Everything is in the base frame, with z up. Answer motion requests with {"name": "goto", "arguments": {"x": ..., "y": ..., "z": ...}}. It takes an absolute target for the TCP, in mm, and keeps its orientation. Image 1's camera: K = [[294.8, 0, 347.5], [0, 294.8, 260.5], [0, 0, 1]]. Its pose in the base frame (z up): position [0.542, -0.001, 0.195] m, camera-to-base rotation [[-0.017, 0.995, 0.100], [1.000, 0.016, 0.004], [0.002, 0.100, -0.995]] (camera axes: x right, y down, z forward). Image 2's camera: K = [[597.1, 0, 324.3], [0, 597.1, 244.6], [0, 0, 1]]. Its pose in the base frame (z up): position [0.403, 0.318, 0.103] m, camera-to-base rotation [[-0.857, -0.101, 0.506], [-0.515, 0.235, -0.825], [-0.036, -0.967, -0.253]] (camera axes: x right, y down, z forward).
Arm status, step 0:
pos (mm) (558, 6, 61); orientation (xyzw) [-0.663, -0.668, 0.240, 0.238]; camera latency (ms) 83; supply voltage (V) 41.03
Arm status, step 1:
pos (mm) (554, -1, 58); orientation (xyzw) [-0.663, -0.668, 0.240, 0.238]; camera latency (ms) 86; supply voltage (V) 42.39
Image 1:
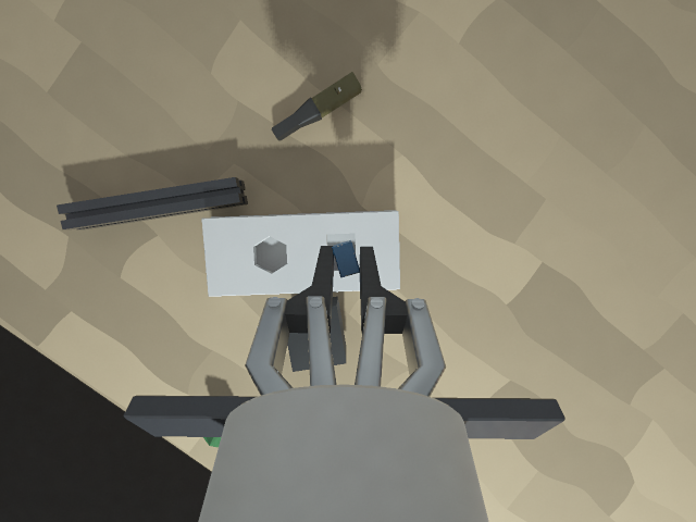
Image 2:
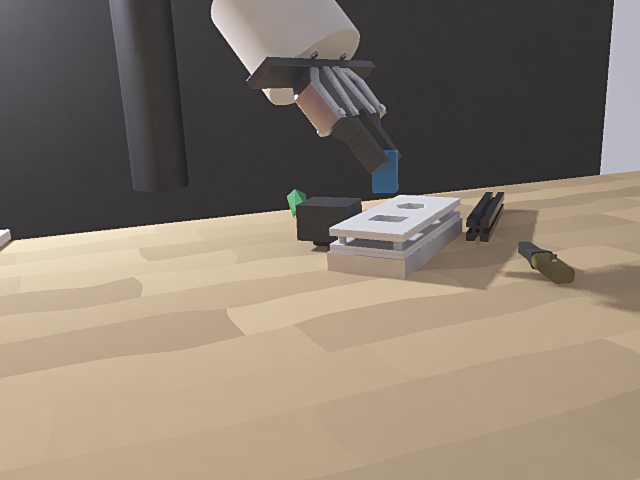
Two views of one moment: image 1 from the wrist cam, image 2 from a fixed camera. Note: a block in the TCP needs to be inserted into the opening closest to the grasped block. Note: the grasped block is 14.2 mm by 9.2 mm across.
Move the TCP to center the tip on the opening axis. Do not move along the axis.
{"name": "goto", "arguments": {"x": 554, "y": -4, "z": 58}}
